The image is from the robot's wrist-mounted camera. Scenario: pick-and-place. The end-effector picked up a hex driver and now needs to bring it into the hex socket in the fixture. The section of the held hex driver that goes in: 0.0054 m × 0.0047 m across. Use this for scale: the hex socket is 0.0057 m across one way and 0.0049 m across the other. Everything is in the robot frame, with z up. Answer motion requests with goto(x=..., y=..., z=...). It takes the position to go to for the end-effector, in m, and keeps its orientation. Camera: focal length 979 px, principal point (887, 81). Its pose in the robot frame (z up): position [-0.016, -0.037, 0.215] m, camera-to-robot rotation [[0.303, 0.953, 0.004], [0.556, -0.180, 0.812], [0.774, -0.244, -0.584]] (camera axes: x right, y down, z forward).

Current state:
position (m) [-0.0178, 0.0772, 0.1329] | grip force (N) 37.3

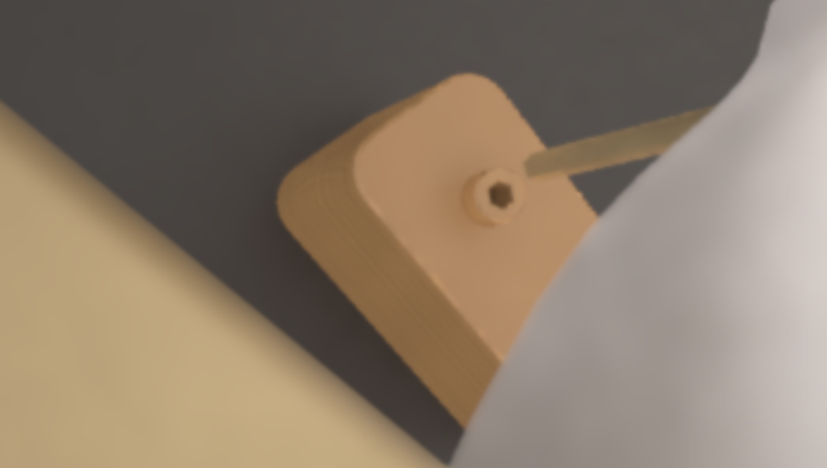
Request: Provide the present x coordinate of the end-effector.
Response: -0.0178

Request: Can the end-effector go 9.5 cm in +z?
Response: goto(x=-0.0178, y=0.0772, z=0.2279)

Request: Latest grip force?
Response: 37.3 N
